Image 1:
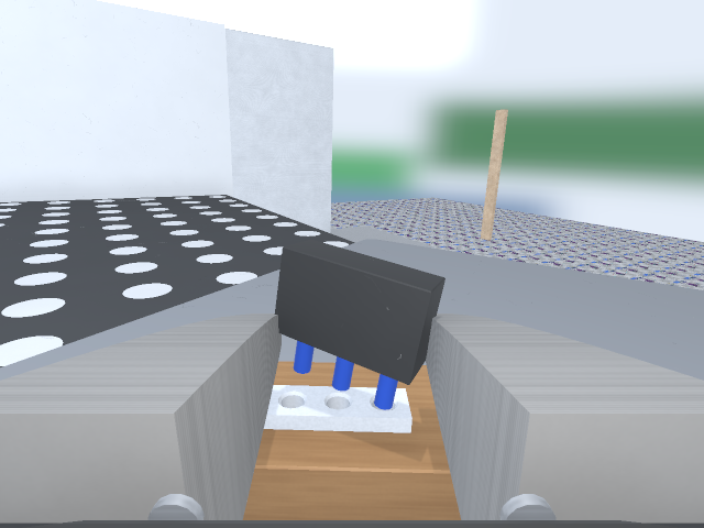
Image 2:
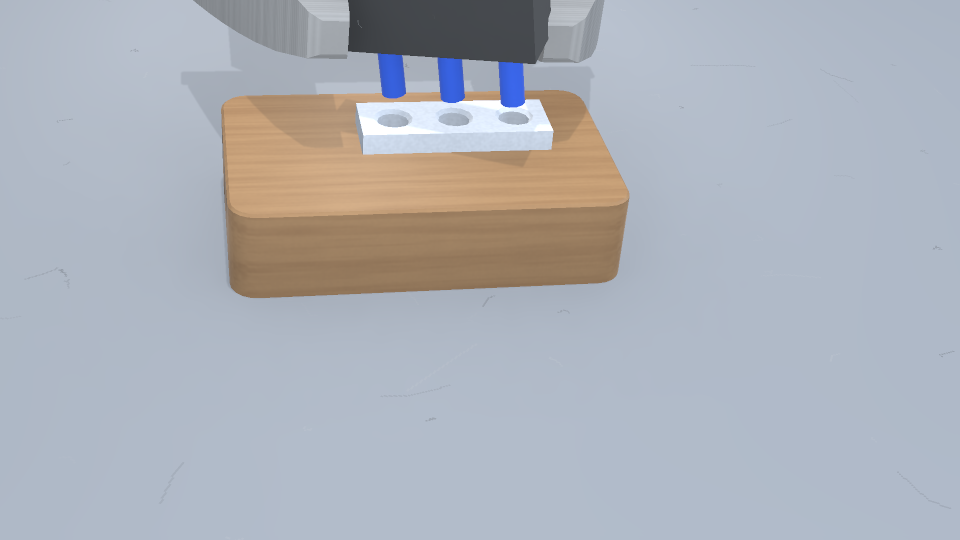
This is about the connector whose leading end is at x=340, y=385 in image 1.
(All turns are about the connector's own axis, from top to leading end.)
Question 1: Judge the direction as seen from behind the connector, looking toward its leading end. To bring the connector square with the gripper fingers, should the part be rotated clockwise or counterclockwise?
Counterclockwise
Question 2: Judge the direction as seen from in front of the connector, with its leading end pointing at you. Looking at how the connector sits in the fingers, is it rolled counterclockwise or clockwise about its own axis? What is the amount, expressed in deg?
26 degrees counterclockwise
